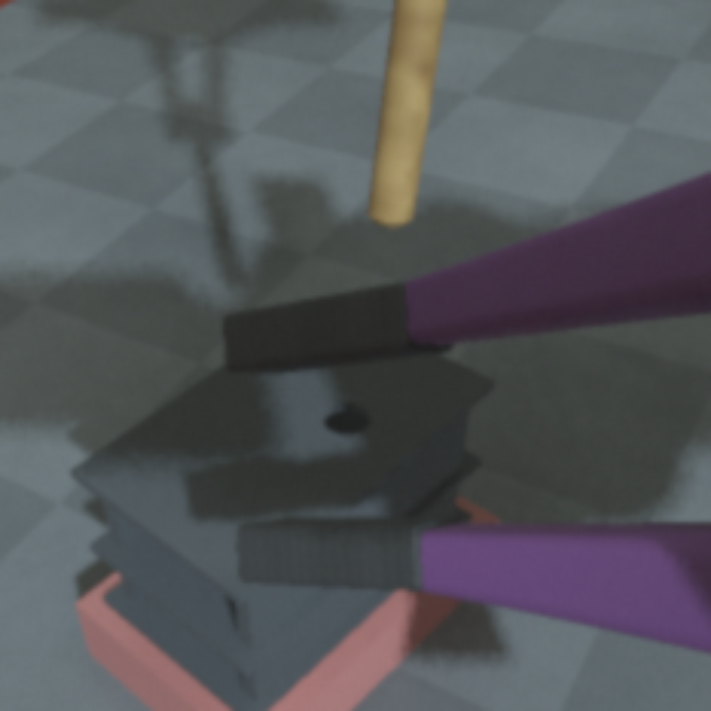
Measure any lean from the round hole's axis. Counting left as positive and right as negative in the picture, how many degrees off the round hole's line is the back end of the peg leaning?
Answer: -5°
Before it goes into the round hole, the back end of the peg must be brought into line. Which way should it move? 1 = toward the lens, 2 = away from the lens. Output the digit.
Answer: 1
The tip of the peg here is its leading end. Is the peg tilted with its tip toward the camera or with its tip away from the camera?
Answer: It's tilted 12° with its tip toward the camera.
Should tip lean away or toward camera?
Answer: away
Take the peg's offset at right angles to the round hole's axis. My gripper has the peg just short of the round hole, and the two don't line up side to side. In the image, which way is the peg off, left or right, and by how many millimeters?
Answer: Right, 5.1 mm
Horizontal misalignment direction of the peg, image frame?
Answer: right
